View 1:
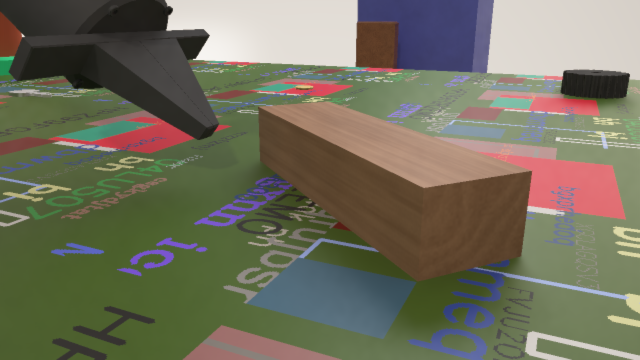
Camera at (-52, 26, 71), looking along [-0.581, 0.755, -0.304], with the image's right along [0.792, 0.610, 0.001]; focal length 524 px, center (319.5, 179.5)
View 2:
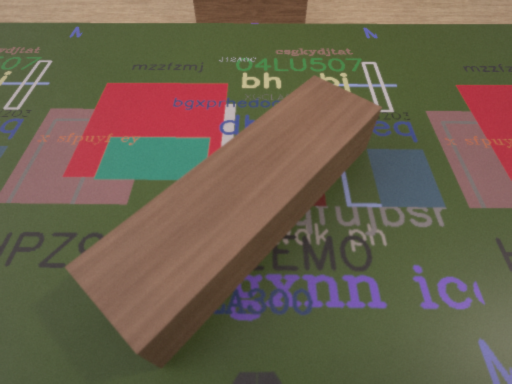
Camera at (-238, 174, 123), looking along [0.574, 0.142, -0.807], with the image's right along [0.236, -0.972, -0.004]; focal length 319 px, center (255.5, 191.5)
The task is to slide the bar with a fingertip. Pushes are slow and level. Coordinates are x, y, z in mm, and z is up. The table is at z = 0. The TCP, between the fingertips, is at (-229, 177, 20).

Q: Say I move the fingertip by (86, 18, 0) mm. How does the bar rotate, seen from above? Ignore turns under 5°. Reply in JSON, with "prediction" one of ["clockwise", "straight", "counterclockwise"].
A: {"prediction": "straight"}

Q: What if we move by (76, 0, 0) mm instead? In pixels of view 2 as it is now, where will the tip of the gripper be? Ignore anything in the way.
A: (300, 174)

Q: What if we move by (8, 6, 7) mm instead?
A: (242, 339)

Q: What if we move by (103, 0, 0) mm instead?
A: (309, 130)

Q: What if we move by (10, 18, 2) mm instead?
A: (205, 326)

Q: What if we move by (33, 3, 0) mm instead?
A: (272, 268)
